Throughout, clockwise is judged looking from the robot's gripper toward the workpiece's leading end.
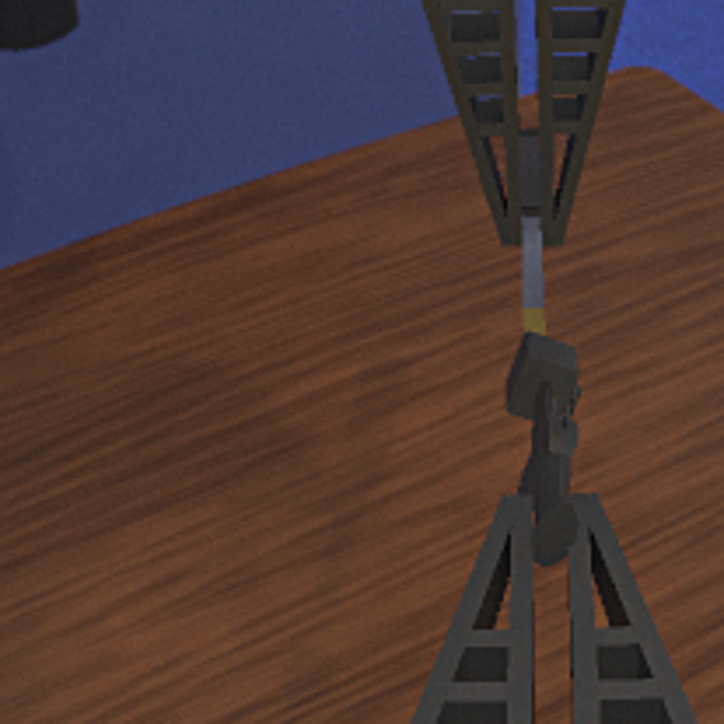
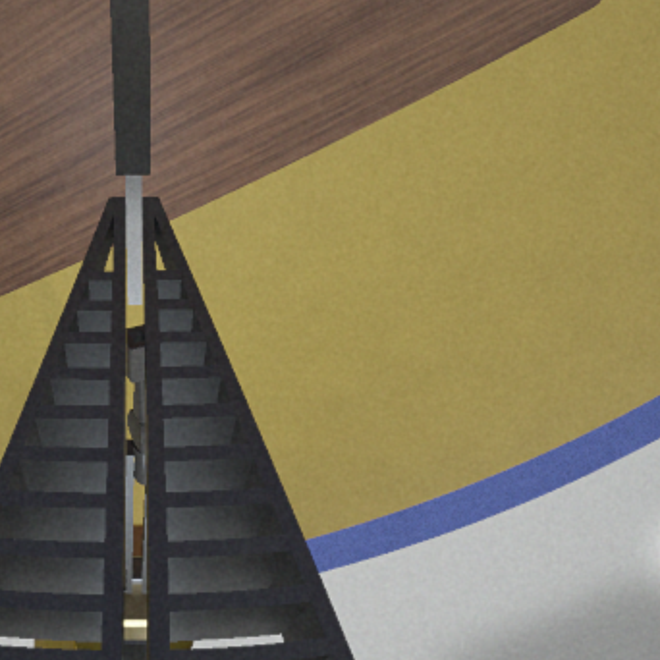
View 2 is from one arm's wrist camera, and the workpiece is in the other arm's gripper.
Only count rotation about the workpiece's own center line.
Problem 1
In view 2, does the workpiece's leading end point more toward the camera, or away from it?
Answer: Toward
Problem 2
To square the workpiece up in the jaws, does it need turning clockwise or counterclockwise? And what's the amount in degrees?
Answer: Counterclockwise, 21°
